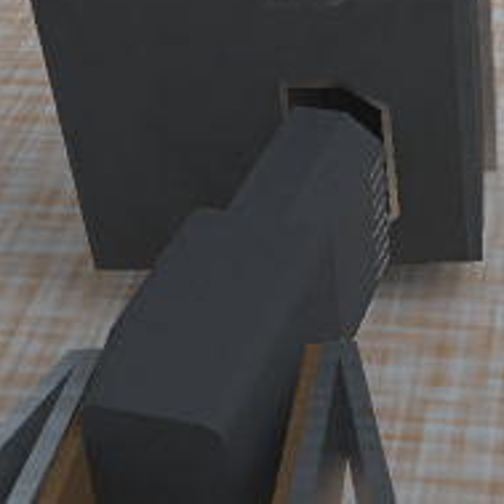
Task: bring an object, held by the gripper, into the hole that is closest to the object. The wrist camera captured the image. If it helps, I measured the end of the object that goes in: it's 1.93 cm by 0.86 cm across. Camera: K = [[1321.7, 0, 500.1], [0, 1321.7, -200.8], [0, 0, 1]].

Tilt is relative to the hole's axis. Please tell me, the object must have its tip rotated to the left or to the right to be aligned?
To the left.
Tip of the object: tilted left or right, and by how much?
Right by 14°
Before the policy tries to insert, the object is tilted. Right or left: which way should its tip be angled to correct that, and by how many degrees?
Left, 14 degrees
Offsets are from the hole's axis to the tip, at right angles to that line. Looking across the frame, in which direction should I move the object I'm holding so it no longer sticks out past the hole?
To the left.
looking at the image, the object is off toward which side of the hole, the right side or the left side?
the right side
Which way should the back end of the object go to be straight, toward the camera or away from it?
Away from the camera, by 4°.
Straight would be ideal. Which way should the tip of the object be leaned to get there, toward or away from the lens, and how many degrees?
Toward the lens, 4°
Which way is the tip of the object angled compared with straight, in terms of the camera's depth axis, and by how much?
Away from the camera, 4°
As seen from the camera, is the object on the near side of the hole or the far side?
near
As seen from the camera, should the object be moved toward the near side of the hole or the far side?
far
